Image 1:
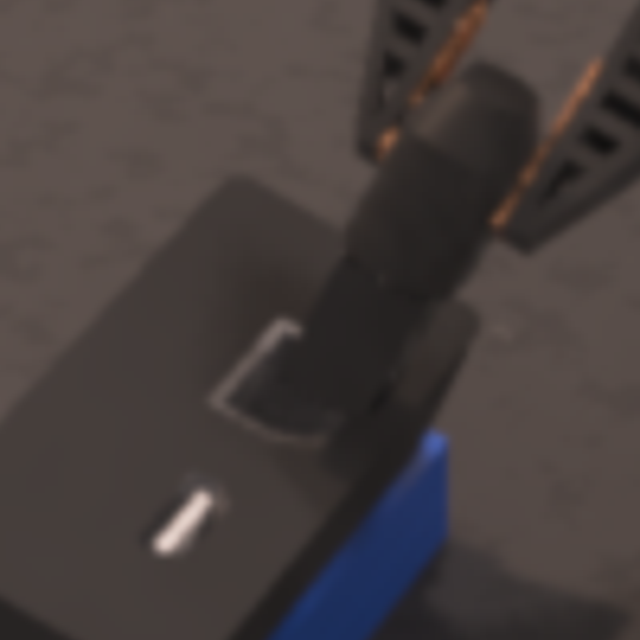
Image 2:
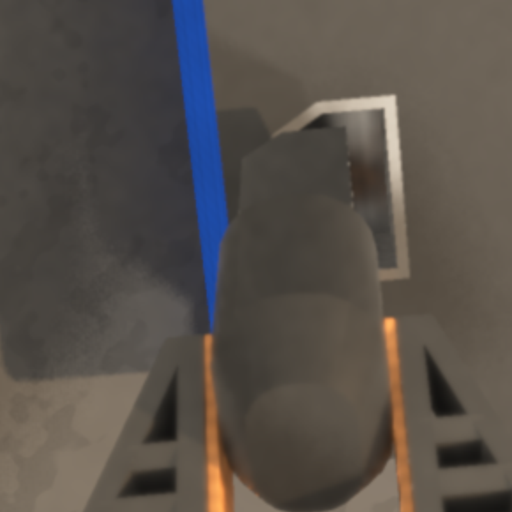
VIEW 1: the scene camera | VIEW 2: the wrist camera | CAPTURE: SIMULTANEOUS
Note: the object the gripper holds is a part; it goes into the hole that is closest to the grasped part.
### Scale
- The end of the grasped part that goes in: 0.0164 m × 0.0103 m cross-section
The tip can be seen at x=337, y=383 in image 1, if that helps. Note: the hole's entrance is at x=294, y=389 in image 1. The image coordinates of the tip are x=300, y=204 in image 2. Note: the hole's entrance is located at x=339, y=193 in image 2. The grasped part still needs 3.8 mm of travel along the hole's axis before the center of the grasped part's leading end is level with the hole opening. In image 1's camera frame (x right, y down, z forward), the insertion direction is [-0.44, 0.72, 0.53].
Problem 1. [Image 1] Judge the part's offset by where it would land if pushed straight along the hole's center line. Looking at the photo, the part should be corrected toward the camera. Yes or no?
No

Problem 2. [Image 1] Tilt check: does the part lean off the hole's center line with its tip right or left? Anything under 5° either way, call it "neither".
neither

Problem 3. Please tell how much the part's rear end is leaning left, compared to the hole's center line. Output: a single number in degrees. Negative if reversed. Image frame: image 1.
-3

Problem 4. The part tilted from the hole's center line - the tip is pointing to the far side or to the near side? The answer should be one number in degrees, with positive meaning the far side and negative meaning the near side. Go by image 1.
-16
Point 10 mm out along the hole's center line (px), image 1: x=326, y=323
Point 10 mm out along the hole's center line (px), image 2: x=340, y=214
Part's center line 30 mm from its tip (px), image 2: x=303, y=382
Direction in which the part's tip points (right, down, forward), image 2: [-0.05, -0.49, 0.87]
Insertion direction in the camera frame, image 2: [-0.04, -0.23, 0.97]
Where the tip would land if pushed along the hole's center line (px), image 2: x=301, y=197
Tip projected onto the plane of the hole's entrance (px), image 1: x=325, y=407
